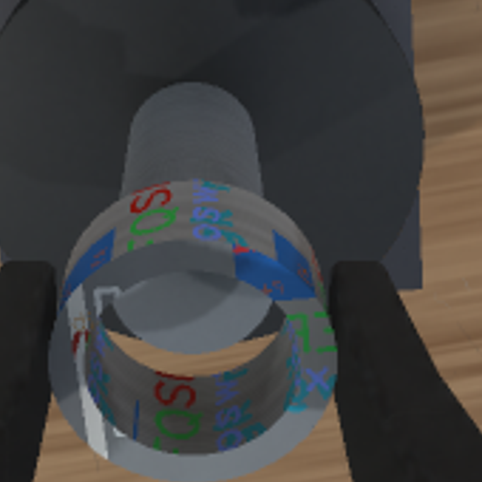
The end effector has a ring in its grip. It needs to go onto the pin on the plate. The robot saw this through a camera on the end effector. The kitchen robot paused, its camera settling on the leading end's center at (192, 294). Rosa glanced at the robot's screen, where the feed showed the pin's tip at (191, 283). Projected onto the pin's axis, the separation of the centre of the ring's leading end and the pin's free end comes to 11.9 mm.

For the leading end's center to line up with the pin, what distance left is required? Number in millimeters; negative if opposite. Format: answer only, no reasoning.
0

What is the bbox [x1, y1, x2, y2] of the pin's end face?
[108, 209, 274, 354]

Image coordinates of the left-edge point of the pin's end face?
(108, 283)

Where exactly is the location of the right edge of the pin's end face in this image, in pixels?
(275, 283)

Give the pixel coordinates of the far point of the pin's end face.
(191, 354)

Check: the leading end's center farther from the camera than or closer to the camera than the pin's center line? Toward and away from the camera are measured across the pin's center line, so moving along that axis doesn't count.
closer

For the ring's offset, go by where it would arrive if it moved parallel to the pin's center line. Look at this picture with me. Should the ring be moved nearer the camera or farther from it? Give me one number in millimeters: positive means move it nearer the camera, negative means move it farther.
-8 mm

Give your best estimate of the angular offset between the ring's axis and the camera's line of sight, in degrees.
39°

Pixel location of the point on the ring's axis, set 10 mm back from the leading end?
(192, 352)

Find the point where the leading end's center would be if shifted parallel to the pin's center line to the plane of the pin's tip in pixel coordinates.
(192, 238)

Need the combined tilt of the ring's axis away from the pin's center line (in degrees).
0°
